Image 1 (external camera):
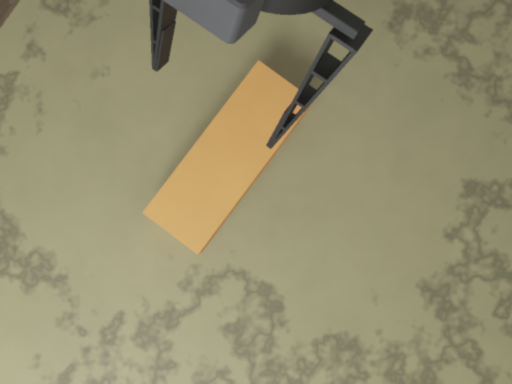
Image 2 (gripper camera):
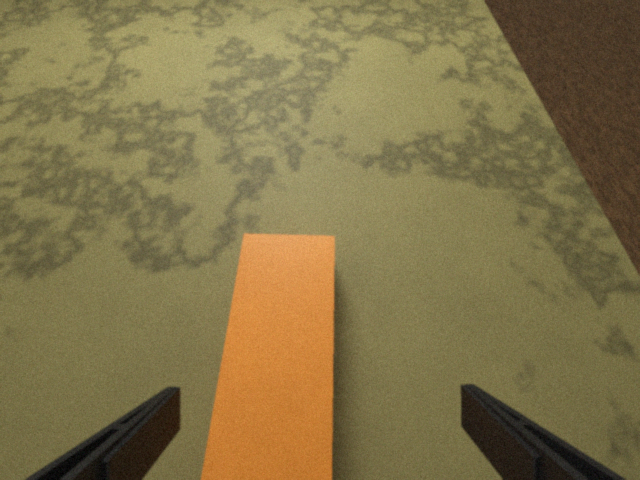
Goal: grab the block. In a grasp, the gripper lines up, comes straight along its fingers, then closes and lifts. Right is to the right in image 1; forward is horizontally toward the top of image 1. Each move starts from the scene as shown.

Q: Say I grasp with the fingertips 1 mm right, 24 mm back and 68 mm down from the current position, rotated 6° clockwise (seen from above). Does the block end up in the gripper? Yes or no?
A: Yes

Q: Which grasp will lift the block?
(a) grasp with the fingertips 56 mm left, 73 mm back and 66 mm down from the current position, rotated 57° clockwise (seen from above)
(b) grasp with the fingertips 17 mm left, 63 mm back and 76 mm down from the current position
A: (b)

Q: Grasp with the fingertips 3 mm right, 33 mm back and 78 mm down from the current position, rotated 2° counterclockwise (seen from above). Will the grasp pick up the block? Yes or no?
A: Yes
